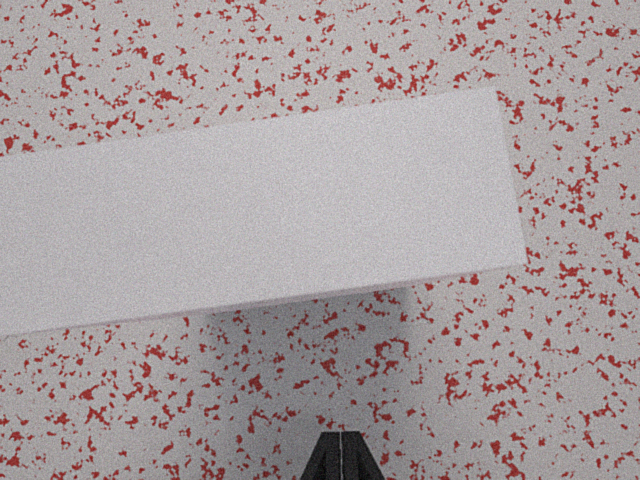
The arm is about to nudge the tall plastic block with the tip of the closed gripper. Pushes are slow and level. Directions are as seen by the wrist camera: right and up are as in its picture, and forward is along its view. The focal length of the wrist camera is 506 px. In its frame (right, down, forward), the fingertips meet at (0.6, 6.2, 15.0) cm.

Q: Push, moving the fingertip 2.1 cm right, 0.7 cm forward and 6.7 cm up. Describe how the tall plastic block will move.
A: It slides, and turns counterclockwise by about 30° (seen from above).
